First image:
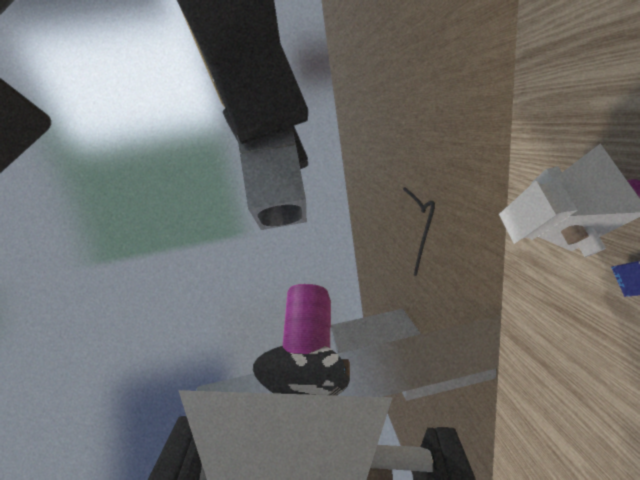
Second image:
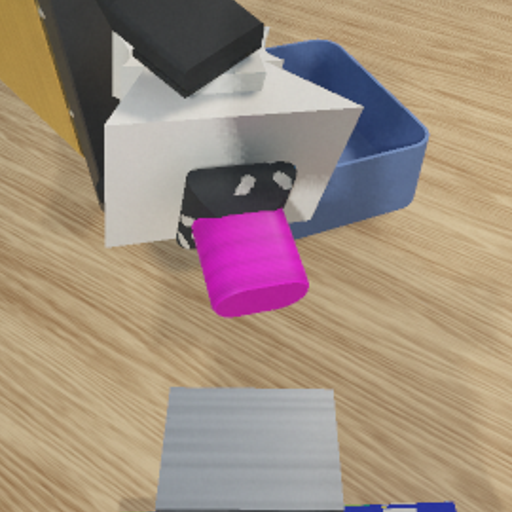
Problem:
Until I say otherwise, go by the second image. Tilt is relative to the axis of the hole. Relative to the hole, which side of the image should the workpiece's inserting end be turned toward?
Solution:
Left

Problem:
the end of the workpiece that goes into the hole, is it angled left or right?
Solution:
right

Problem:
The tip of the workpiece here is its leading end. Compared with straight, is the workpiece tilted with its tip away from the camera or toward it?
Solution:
It's tilted with its tip away from the camera.

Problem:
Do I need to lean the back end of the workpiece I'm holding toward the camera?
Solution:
No.

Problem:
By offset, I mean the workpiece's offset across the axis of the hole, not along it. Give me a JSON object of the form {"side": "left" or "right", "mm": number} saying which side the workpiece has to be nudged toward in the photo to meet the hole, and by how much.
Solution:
{"side": "left", "mm": 1.8}

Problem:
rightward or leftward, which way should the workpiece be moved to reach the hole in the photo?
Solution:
leftward

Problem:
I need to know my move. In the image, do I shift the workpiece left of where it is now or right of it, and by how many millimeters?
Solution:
Left of it, 1.8 mm

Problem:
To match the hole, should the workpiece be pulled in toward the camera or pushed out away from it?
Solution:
Pulled in
